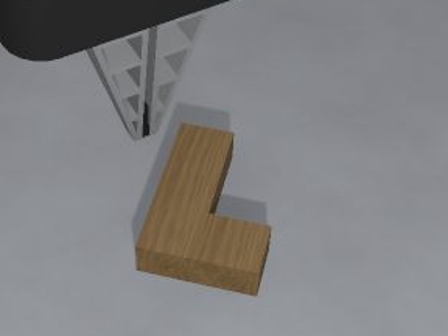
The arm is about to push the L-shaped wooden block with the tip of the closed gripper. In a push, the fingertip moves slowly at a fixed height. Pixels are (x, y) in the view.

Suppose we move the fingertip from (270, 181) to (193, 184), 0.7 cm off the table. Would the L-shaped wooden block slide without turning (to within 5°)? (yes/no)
no
